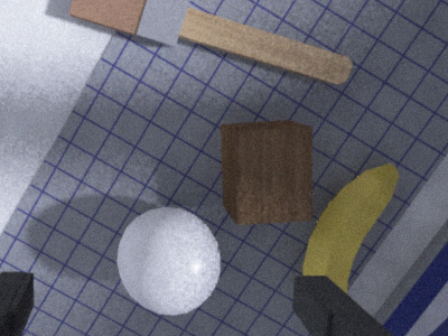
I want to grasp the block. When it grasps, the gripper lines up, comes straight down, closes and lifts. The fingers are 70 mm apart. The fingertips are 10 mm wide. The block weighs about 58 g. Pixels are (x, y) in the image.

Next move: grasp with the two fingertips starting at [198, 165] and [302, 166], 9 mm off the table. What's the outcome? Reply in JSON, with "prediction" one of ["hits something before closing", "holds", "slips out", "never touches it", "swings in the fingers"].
{"prediction": "holds"}
